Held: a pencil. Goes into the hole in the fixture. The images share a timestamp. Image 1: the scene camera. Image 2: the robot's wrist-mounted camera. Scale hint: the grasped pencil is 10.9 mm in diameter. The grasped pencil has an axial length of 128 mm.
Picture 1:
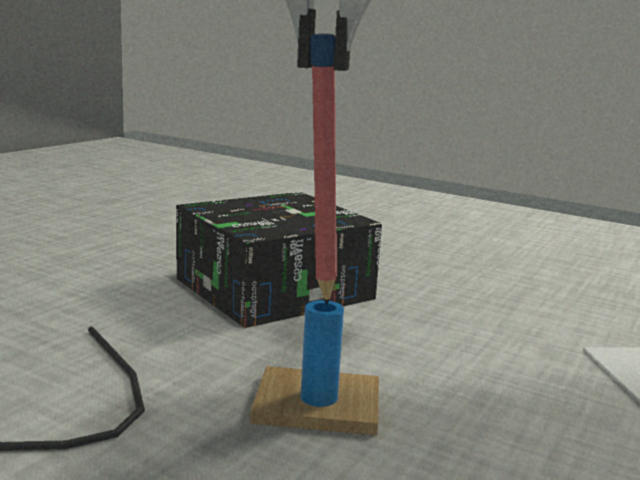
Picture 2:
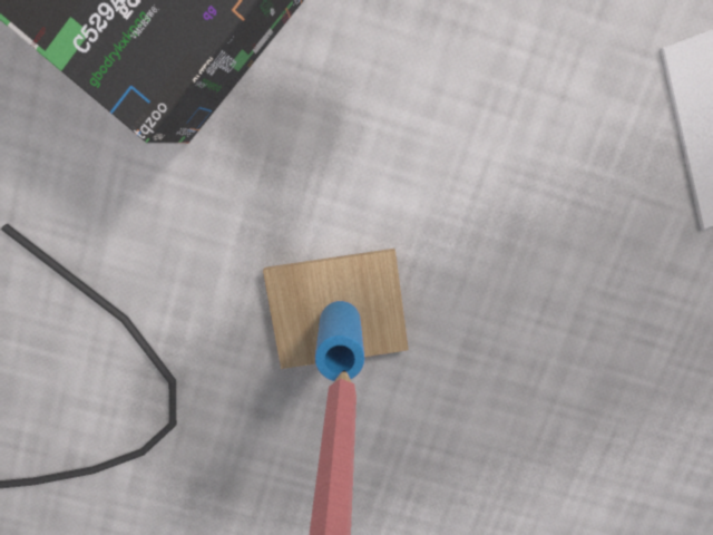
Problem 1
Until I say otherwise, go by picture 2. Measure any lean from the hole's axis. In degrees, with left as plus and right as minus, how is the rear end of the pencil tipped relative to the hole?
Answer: +3°
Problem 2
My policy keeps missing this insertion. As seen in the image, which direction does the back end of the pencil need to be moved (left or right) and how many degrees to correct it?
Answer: Right, 3 degrees
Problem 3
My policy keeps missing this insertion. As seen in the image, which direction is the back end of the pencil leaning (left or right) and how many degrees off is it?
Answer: Left, 3 degrees
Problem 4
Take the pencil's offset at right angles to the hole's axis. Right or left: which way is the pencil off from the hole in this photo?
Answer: It's off to the right.
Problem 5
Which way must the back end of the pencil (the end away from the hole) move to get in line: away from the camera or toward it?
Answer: Toward it
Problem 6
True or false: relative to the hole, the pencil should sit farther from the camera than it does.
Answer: False
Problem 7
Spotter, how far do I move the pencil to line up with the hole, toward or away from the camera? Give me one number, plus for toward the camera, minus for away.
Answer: +3.6 mm
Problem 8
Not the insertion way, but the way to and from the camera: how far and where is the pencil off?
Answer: 3.6 mm too far from the camera
